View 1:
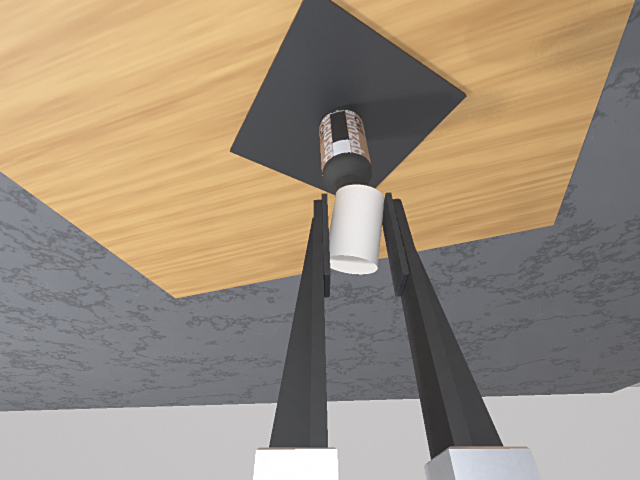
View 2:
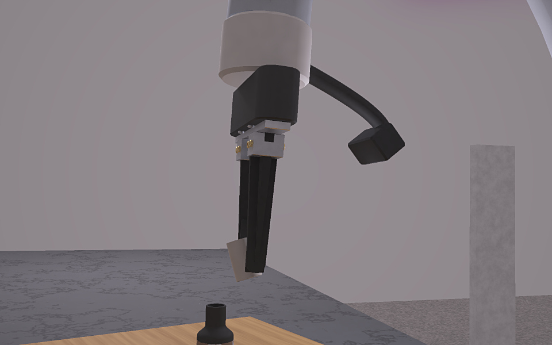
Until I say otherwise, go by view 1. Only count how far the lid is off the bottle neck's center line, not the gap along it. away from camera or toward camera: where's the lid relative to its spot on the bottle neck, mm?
toward camera, 24.7 mm
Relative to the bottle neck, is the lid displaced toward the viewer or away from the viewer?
Toward the viewer
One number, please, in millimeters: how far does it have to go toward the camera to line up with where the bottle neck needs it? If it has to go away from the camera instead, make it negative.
-24.7 mm
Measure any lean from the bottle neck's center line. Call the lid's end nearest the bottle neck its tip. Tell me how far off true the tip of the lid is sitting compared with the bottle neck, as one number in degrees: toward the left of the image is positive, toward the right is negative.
-14°
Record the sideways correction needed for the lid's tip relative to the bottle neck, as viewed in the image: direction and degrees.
Left, 14°
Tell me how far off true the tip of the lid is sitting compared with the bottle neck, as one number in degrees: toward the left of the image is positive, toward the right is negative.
-14°
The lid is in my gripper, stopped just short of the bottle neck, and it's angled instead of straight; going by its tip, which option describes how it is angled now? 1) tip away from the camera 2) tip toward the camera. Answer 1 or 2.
2
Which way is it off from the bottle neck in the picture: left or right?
Right
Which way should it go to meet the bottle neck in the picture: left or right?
Left
